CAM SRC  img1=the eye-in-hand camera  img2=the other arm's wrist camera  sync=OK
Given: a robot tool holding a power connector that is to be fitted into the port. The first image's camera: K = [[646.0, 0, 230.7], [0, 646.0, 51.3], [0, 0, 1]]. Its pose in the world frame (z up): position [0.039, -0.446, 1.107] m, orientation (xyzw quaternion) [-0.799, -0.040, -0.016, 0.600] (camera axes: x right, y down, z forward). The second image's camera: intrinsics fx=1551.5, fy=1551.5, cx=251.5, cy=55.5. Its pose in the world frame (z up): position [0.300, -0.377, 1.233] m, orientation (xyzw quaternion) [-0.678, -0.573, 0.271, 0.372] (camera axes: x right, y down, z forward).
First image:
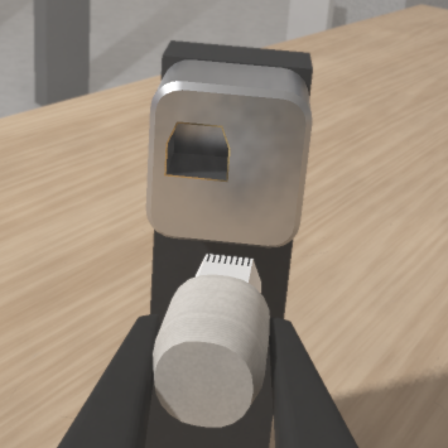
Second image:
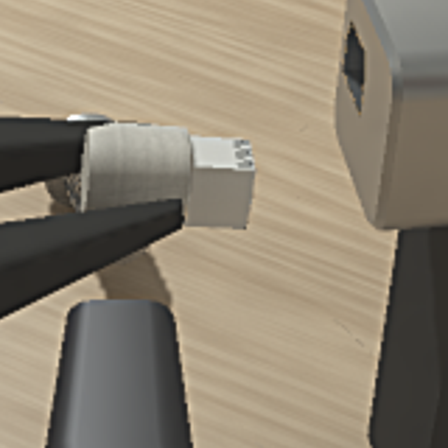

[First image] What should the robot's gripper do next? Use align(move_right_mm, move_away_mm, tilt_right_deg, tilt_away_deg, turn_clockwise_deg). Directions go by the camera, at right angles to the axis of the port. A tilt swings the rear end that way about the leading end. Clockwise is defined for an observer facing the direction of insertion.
align(-13.4, -21.1, 5, 6, 2)

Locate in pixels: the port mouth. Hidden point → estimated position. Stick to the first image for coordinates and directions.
(197, 151)

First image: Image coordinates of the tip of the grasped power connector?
(228, 284)

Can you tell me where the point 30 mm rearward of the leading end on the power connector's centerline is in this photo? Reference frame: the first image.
(208, 362)

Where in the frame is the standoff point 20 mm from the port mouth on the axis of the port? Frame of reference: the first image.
(188, 186)

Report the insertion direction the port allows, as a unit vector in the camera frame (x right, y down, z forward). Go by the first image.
[0.06, -0.28, 0.96]

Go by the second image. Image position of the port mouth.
(354, 64)

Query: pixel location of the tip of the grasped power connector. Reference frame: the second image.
(247, 181)

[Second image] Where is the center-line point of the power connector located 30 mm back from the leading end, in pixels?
(114, 172)

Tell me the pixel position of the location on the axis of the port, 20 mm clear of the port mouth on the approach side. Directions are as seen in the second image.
(267, 69)

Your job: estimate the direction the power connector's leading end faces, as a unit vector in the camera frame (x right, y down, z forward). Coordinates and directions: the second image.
[0.98, 0.08, 0.19]

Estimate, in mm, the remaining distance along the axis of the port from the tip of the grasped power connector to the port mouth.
25.3 mm

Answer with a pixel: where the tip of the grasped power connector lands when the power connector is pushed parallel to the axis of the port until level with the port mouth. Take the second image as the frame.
(357, 173)

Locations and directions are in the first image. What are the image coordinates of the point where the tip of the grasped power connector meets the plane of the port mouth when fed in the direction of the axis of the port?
(234, 228)

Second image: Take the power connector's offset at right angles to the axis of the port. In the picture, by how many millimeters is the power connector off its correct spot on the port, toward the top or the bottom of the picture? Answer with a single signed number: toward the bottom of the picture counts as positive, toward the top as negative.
+24.5 mm

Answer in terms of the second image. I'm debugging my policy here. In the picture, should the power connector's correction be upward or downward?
Upward

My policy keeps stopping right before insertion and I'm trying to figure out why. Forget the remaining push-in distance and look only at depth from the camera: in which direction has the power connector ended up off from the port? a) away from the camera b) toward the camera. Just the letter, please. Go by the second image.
a

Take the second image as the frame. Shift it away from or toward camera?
Toward
